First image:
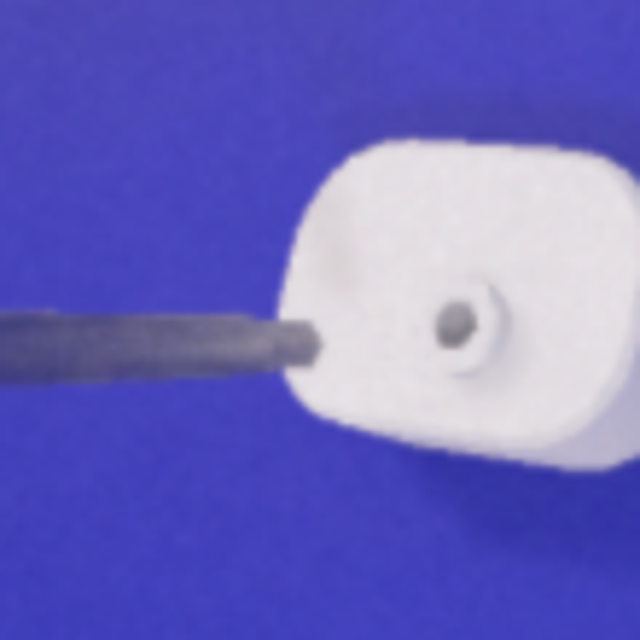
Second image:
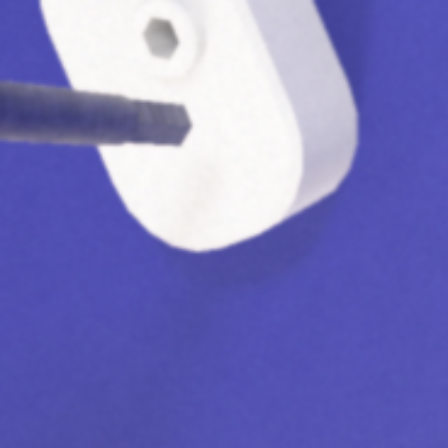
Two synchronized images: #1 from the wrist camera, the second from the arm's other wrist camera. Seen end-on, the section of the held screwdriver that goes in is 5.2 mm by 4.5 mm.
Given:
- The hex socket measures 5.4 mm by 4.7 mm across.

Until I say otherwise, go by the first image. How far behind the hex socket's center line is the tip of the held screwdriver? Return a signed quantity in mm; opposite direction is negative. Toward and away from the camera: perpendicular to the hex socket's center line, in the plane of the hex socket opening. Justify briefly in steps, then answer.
The first image: tip at (300, 344), hex socket at (455, 324)
The second image: tip at (174, 125), hex socket at (160, 38)
Let g be the gap along the axis, d the offset away from the first image's camera, and s the offset downward in the first image
s ≈ 6.8 mm
In the first image it looks 12.0 mm out along the axis: 0.62 g + 0.78 d - 0.02 s = 12.0
In the second image it looks 8.9 mm across the axis (down is positive): 1.0 d + 0.1 s = 8.9
Solving: g = 9.2 mm, d = 8.2 mm
Final answer: 8.2
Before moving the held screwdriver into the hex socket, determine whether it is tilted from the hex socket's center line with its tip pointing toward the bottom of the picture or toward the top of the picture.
up
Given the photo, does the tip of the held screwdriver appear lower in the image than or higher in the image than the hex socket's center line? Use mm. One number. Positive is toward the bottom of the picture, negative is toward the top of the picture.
6.8
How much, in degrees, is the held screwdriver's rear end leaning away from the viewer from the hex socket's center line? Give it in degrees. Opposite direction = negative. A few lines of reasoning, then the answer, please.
Tip at (300, 344)
30 mm back along its center line: (110, 348)
If it were straight, that would be at (40, 255)
The difference has a component of 81.9 px toward the viewer
At about 9.39 px/mm, that's 81.9 / 9.39 = 8.7 mm
Its rear end leans asin(8.7 / 30) = 17° that way, so its tip points away from the viewer
Final answer: -17
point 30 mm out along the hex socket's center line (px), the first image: (232, 233)
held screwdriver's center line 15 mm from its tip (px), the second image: (86, 117)
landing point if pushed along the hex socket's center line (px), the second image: (226, 102)
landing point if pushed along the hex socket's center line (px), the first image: (363, 366)
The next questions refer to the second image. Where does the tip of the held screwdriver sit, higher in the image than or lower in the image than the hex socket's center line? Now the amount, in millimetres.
9.2 mm lower
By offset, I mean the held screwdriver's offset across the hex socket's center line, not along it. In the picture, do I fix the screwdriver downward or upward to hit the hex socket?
Fix it upward in the picture.
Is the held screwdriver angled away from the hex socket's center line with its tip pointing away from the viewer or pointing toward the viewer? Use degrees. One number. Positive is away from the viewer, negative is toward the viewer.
11
